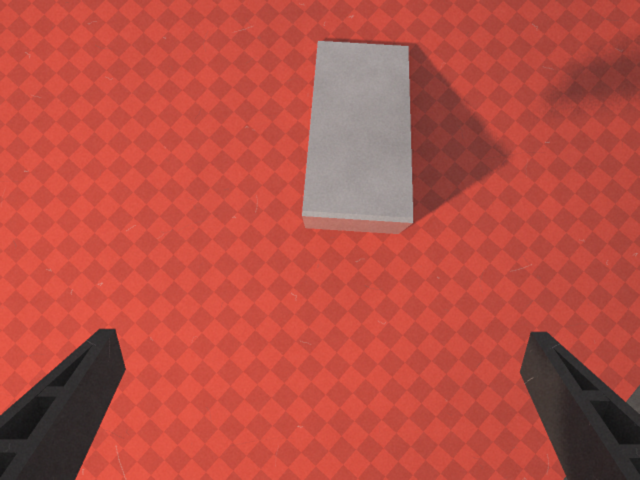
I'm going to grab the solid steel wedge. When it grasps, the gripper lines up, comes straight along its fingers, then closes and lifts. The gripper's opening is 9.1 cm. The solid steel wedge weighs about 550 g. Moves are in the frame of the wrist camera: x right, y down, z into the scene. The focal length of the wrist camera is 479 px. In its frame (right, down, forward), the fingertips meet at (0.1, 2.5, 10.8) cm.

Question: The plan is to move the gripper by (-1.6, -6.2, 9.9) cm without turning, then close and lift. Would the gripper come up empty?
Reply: Yes.
